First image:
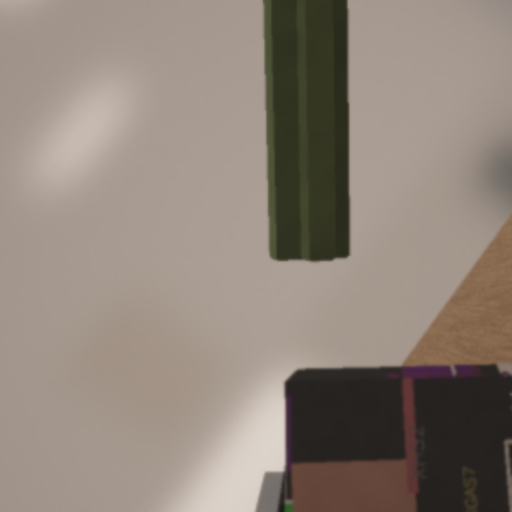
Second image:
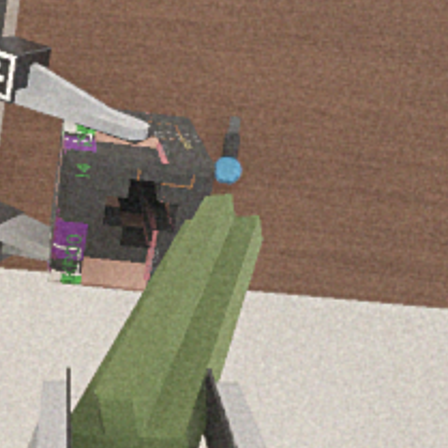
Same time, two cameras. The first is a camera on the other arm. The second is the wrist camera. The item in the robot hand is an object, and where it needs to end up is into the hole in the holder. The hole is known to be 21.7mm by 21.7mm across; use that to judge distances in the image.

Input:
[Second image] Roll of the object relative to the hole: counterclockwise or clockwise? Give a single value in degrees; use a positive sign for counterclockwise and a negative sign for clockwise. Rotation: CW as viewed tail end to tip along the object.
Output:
18
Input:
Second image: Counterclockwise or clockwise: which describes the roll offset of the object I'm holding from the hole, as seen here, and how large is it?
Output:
Counterclockwise, 18°.
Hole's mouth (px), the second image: [140, 214]
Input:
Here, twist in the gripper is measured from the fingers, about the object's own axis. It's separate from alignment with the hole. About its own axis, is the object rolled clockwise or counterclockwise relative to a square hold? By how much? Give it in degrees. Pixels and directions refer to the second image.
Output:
Counterclockwise, 12°
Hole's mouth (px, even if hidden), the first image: [364, 376]
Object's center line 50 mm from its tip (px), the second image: [185, 314]
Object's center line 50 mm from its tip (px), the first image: [306, 51]
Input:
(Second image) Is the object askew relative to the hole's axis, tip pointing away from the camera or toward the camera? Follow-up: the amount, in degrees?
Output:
Away, 9°
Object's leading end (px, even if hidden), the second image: [223, 229]
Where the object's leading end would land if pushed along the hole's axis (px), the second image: [204, 186]
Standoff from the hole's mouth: 30.8 mm
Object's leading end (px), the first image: [309, 258]
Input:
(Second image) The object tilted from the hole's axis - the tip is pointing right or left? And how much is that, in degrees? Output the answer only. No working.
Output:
Right, 17°
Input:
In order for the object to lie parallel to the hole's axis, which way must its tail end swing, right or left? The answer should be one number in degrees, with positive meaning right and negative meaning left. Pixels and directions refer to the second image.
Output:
17
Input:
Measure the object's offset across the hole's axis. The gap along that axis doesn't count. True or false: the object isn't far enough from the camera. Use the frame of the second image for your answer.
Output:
True
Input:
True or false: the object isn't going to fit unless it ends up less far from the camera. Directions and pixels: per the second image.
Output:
False
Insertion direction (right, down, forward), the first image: [0.03, 0.97, -0.22]
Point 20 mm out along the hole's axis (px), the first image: [361, 285]
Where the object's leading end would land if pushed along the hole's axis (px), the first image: [311, 383]
